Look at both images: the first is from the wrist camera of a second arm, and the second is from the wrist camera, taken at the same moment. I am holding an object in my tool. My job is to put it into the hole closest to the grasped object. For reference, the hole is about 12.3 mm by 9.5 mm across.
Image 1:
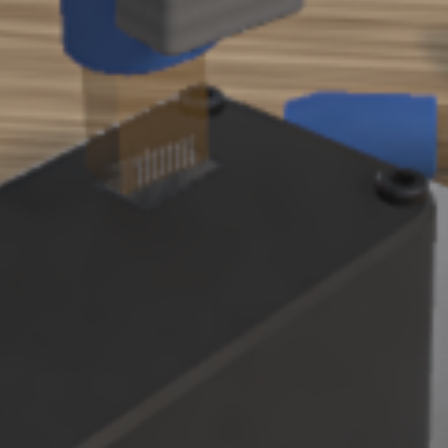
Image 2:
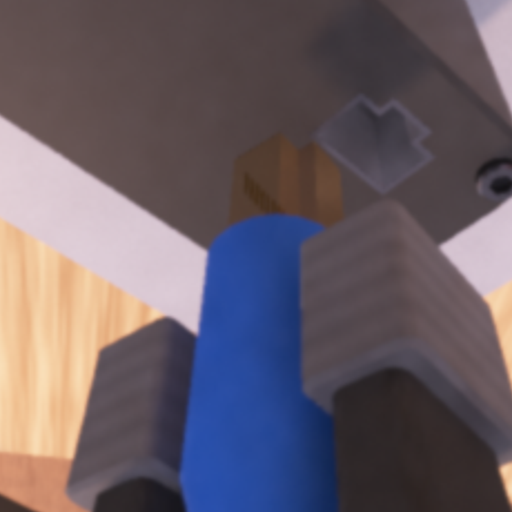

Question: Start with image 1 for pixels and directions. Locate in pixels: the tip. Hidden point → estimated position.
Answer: (148, 166)

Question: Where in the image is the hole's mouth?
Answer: (161, 174)

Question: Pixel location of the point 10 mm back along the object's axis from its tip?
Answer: (144, 85)

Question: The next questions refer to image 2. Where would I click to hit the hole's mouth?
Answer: (372, 146)

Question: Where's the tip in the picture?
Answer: (288, 176)

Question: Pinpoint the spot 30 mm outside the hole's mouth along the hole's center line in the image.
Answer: (400, 343)

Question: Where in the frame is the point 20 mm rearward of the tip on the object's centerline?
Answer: (287, 311)

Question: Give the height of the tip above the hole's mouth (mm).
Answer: 7

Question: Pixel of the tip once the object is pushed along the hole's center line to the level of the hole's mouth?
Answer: (288, 138)

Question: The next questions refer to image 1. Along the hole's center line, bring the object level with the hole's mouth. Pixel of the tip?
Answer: (150, 223)

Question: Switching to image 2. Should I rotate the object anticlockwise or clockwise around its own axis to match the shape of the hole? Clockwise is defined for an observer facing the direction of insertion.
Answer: anticlockwise

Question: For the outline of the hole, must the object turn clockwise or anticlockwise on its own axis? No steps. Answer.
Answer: anticlockwise

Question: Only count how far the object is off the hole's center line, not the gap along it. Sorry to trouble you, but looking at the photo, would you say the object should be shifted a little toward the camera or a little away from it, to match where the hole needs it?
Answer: away

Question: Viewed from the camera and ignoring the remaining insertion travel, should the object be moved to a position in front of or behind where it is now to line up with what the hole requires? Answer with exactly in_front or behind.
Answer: behind

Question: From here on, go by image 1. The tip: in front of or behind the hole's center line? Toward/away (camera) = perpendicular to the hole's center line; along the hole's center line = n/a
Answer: in front
